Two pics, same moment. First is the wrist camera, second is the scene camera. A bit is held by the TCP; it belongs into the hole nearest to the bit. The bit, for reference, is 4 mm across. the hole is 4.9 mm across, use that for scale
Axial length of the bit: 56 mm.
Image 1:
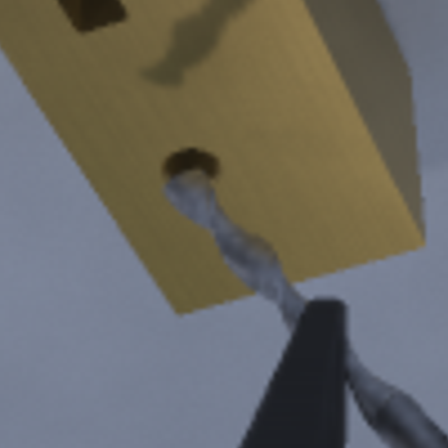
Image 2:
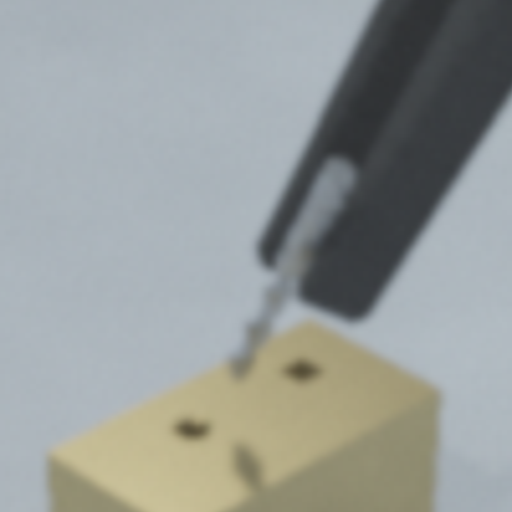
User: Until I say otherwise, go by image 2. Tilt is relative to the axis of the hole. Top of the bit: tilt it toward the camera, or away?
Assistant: Away
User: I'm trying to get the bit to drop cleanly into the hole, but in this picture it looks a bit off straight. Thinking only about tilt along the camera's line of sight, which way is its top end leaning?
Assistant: Toward the camera
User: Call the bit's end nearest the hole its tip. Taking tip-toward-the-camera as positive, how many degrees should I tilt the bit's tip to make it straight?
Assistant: 30.9 degrees
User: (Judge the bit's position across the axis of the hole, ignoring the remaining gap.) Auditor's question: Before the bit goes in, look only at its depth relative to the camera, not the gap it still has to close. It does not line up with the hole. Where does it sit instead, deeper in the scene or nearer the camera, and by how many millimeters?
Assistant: Deeper in the scene, 3.0 mm
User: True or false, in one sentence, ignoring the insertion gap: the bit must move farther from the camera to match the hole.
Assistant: False, it must not move farther from the camera.
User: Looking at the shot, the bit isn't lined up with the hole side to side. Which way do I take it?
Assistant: Left
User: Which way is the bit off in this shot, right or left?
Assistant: It's off to the right.
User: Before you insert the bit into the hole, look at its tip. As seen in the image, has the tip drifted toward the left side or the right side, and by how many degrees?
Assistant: The left side, 12.5 degrees
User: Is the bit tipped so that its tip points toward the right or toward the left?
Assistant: Its tip points toward the left.
